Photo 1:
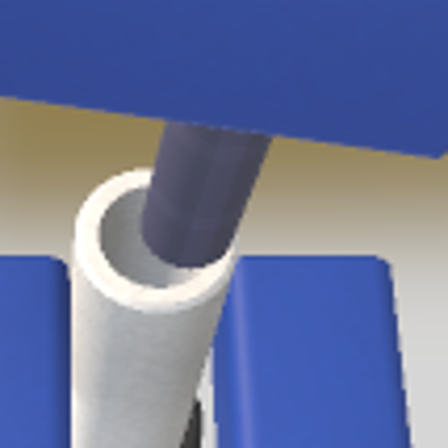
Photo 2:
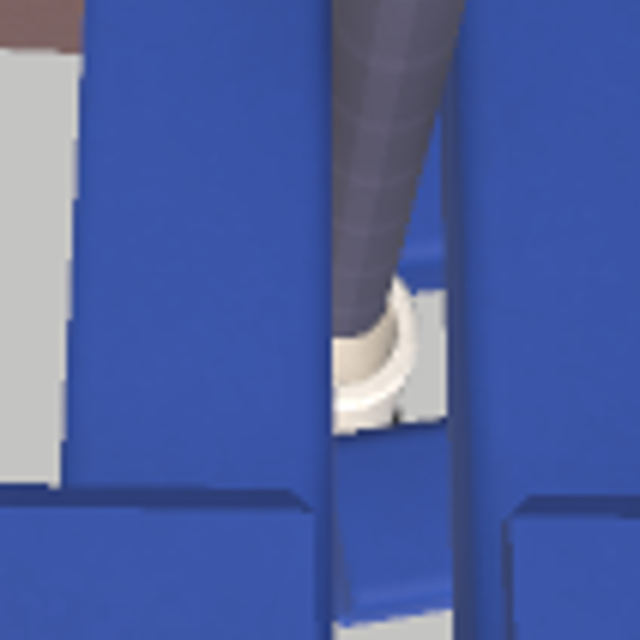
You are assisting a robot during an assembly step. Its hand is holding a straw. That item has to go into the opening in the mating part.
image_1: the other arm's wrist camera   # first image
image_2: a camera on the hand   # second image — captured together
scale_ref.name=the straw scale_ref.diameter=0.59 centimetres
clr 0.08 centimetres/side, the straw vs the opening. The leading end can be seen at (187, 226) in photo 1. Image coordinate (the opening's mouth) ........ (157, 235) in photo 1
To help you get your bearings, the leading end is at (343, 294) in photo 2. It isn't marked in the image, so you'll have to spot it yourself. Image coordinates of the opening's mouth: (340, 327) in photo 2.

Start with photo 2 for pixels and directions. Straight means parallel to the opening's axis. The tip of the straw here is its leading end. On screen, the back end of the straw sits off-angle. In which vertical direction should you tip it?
Down

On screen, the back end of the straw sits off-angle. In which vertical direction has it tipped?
Up

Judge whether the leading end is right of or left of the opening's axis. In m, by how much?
0.0001 m right

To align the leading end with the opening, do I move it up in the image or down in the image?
Down

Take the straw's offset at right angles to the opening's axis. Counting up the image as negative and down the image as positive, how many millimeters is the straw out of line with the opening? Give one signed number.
-1.7 mm
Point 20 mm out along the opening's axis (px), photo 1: (193, 43)
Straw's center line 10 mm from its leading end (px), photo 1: (214, 140)
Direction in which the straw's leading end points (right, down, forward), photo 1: [-0.06, 0.46, 0.89]
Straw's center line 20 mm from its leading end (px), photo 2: (363, 185)
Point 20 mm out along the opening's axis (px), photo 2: (361, 240)
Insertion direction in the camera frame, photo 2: [0.00, 0.43, 0.90]
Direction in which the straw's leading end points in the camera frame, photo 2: [0.00, 0.47, 0.88]
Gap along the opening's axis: 0.0018 m
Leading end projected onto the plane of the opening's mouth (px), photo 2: (341, 301)
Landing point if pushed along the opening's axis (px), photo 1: (183, 241)
